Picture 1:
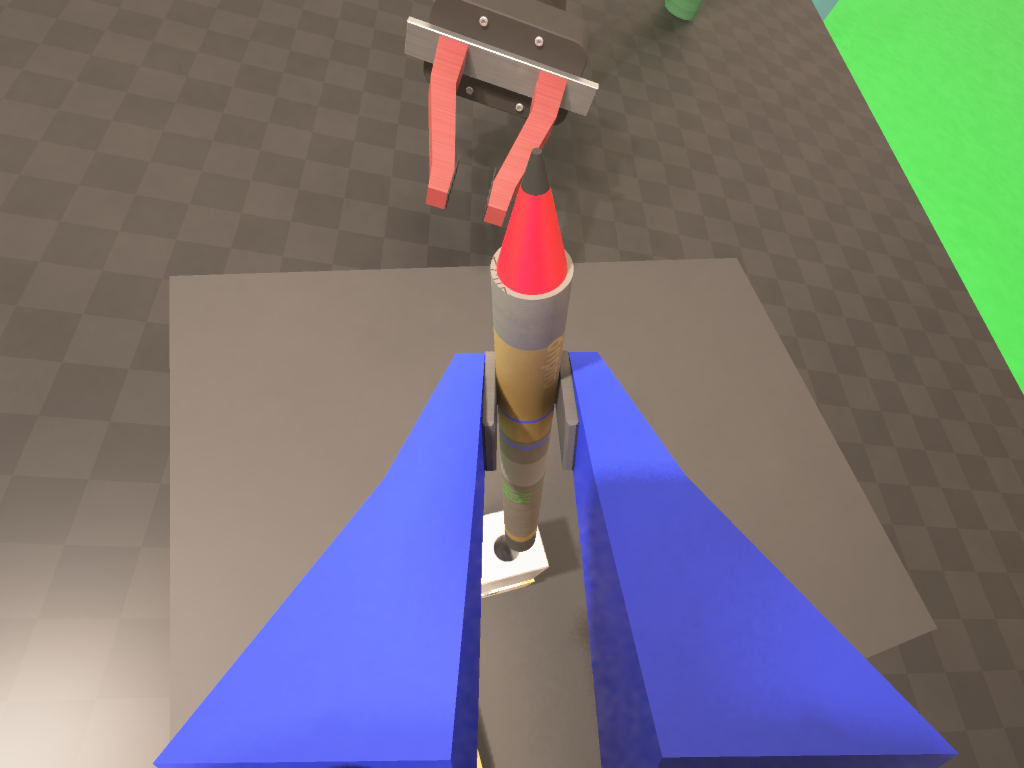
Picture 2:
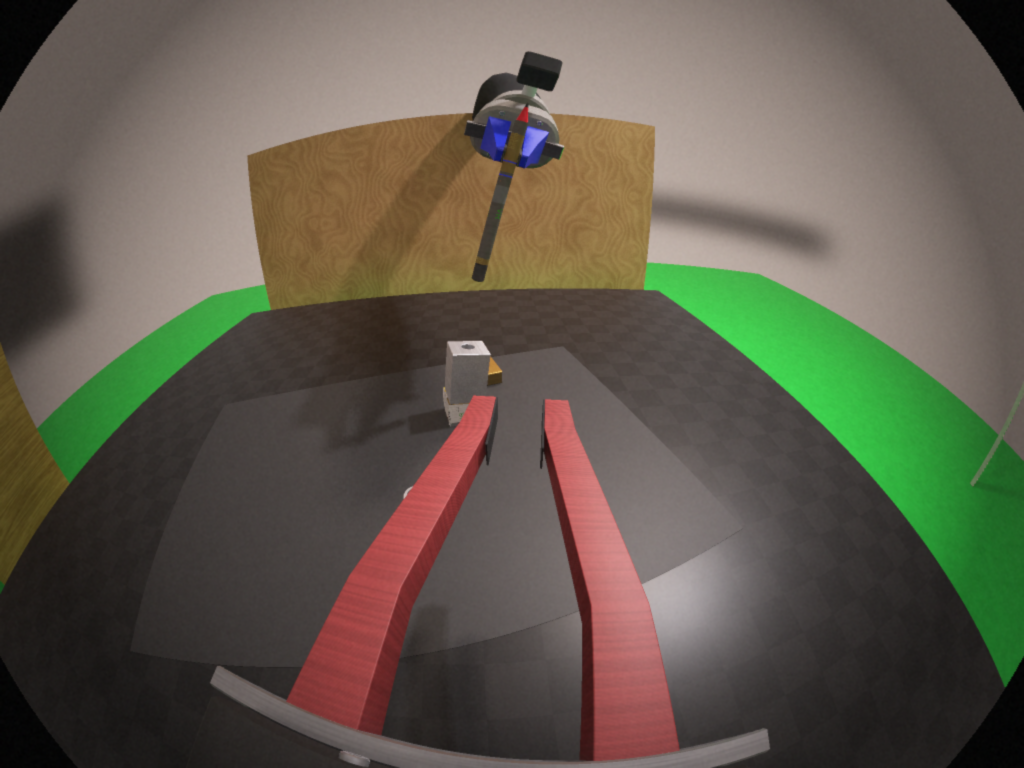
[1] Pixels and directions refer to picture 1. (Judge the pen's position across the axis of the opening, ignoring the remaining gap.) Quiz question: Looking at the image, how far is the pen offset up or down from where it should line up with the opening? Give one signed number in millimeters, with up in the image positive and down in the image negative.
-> -6.0 mm
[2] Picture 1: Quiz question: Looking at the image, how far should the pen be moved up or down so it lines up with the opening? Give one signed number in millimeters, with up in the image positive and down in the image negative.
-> +6.0 mm
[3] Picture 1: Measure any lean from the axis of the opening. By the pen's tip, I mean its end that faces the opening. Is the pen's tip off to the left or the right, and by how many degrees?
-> The right, 8°
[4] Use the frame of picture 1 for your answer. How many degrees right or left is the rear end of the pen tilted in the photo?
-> 8° left.
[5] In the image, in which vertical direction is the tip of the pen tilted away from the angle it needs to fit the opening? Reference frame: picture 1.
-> Down
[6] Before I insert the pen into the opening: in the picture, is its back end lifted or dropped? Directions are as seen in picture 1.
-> Lifted
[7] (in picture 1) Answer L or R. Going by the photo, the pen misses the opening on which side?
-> L
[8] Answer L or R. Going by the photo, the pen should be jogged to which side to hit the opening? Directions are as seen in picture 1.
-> R
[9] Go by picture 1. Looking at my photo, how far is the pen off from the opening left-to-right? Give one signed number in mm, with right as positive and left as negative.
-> -2.7 mm
